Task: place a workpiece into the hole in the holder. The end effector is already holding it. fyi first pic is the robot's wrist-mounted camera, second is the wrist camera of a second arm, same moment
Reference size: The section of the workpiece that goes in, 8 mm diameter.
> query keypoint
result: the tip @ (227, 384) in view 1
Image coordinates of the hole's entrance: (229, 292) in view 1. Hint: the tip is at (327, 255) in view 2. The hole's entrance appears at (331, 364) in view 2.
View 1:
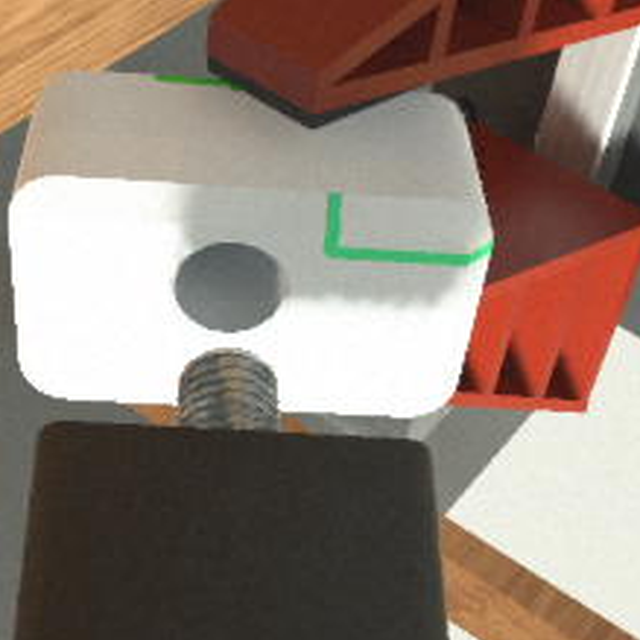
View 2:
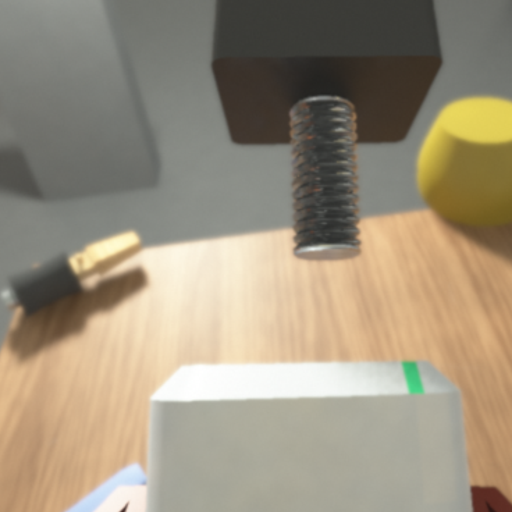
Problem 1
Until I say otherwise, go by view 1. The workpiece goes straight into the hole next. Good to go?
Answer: Yes. It's lined up and straight, so push it straight in.
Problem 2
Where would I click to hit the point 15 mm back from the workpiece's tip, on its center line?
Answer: (225, 528)
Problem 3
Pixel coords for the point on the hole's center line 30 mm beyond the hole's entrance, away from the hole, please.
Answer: (225, 565)
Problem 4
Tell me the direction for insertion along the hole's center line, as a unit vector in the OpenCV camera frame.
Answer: [0.01, -0.72, 0.70]
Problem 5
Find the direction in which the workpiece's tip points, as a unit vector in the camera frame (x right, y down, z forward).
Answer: [0.01, -0.72, 0.70]
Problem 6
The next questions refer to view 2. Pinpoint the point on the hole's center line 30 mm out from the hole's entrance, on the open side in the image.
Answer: (322, 105)
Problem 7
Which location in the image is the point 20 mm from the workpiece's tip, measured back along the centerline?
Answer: (322, 92)
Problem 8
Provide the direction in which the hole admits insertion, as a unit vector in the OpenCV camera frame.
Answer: [0.02, 0.96, -0.28]
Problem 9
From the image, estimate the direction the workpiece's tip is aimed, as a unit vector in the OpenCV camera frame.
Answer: [0.02, 0.96, -0.28]
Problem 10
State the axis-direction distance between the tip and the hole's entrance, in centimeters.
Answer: 1.17
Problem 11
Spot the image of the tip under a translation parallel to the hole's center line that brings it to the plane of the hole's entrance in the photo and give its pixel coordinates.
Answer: (331, 364)
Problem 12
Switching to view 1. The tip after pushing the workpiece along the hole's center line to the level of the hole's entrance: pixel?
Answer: (229, 292)
